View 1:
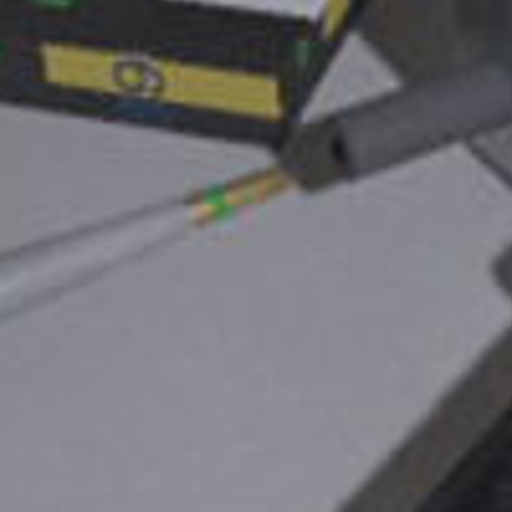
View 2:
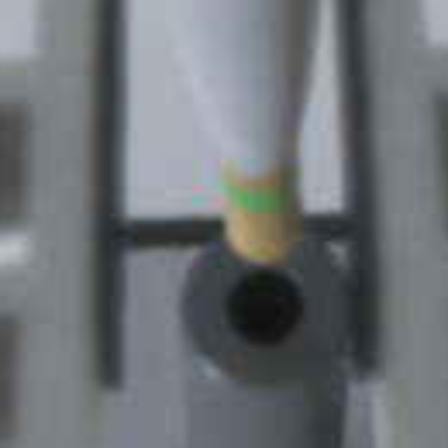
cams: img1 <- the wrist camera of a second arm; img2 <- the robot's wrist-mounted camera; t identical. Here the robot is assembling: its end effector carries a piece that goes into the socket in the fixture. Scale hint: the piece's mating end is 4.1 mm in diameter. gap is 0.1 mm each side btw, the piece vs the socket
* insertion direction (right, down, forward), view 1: [0.87, -0.29, 0.41]
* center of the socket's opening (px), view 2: (266, 305)
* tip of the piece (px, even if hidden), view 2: (266, 234)
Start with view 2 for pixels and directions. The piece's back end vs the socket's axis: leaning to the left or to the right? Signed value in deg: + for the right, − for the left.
-2
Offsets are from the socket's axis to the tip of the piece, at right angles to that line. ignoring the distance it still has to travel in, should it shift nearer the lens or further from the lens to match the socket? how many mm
nearer the lens, 1.3 mm
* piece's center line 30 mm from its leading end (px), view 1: (77, 257)
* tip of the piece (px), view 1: (284, 176)
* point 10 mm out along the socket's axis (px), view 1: (270, 174)
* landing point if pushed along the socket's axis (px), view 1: (337, 157)
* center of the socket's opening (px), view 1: (336, 149)
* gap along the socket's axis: 8.0 mm
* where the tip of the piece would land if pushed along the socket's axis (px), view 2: (266, 283)
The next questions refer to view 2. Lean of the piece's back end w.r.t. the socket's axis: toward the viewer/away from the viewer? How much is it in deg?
0°
